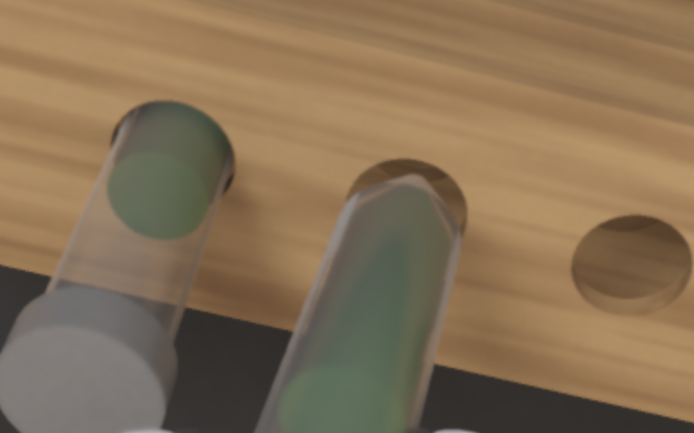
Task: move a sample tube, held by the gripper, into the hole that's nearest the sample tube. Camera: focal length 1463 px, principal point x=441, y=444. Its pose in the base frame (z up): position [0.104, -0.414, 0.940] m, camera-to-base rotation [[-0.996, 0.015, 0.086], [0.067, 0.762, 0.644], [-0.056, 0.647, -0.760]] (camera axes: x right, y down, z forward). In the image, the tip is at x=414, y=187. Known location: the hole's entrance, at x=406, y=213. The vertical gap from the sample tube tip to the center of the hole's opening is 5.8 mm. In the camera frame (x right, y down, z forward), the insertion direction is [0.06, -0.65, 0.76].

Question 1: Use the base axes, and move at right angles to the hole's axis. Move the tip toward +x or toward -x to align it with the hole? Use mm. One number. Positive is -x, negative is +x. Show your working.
Move to the right ≈ -0.4 mm, along [-0.98, 0.20, 0.00]
Move further from the camera ≈ 6.5 mm, along [0.20, 0.98, 0.00]
x: -0.4 × -0.98 + 6.5 × 0.2 = 1.7 mm
Answer: -1.7
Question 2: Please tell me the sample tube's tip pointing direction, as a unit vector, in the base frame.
[-0.07, 0.06, -1.00]
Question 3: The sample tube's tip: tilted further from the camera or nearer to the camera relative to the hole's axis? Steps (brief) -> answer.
Tip at x=414, y=187
30 mm back along its center line: x=359, y=364
If it were straight, that would be at x=387, y=384
The difference has a component of 15.0 px nearer to the camera
At about 10.08 px/mm, that's 15.0 / 10.08 = 1.5 mm
Its tail end leans asin(1.5 / 30) = 3° that way, so its tip points further from the camera
Answer: further
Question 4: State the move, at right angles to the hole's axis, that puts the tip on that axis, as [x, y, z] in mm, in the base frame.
[1.7, 6.2, 0.0]
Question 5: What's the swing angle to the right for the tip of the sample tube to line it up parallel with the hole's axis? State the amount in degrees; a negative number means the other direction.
-5
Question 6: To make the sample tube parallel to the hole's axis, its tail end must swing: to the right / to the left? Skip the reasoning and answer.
right
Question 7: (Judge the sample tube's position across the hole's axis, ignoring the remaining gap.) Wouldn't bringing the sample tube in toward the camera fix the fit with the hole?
No
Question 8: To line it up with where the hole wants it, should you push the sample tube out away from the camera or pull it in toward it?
Push out
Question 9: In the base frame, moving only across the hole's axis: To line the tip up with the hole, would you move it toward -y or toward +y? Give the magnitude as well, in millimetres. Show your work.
Move to the right ≈ -0.4 mm, along [-0.98, 0.20, 0.00]
Move further from the camera ≈ 6.5 mm, along [0.20, 0.98, 0.00]
y: -0.4 × 0.2 + 6.5 × 0.98 = 6.3 mm
Answer: 6.3 mm +y
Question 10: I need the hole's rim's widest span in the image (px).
123
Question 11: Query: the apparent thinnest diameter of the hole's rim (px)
105
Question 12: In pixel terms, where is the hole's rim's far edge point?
x=399, y=264
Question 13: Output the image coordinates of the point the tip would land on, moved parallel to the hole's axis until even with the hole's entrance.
x=418, y=157
